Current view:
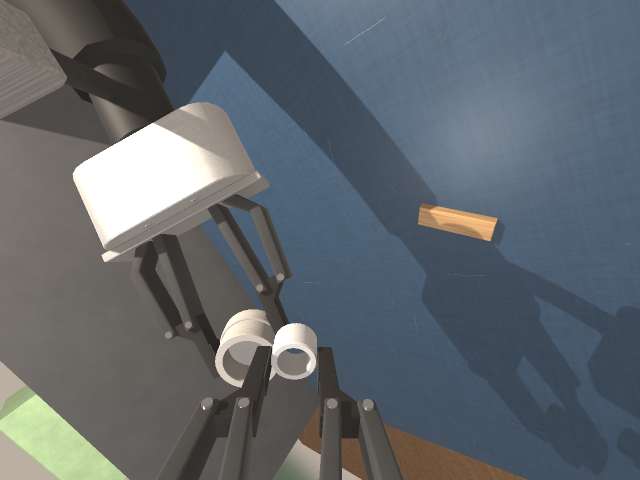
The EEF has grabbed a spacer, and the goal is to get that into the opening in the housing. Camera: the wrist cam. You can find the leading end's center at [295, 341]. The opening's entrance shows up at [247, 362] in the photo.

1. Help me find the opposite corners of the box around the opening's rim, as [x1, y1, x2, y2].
[222, 341, 271, 382]

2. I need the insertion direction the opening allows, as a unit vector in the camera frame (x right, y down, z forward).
[-0.08, -0.27, 0.96]

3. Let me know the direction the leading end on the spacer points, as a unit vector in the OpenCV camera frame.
[-0.02, -0.32, 0.95]

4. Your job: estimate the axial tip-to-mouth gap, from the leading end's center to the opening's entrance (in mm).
5.7 mm

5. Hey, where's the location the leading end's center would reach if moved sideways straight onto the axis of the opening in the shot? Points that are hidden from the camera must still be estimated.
[245, 368]

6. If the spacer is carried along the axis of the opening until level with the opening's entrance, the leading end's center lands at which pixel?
[296, 335]

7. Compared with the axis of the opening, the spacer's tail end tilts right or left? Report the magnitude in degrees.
left, 3 deg

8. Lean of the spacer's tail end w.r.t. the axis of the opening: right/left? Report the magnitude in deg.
left, 3 deg

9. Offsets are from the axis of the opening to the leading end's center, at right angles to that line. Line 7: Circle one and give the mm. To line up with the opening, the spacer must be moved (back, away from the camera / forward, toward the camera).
Back, away from the camera, 22.0 mm

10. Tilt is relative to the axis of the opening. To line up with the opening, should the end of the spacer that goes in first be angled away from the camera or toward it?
away

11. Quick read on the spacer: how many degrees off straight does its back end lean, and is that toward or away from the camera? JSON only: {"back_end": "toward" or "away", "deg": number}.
{"back_end": "away", "deg": 4}
